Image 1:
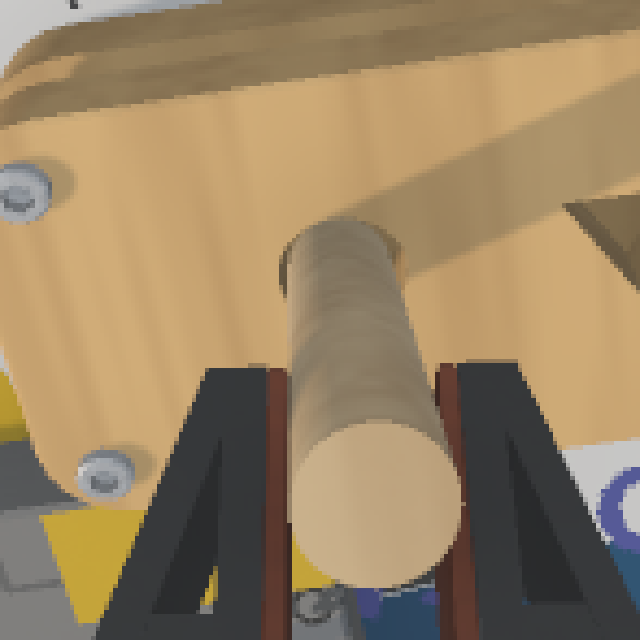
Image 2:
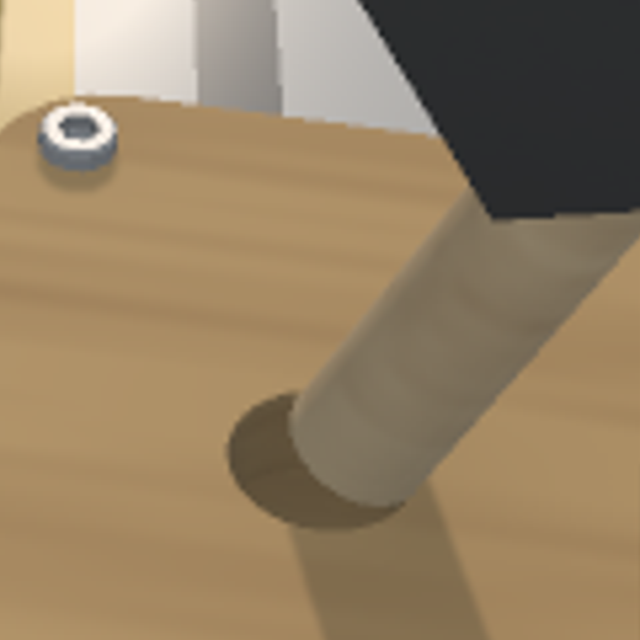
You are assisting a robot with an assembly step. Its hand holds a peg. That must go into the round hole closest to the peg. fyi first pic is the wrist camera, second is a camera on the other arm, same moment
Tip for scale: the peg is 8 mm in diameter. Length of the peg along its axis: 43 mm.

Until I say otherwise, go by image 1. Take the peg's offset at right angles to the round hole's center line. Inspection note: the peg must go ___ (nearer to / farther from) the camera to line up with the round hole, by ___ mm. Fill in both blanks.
Farther from, 1.7 mm

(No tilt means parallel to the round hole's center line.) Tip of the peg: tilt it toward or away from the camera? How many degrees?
Toward, 21°

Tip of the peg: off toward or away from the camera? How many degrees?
Away, 21°

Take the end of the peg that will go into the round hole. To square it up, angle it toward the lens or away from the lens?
Toward the lens

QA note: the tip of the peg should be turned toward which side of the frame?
Right

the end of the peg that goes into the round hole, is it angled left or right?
left
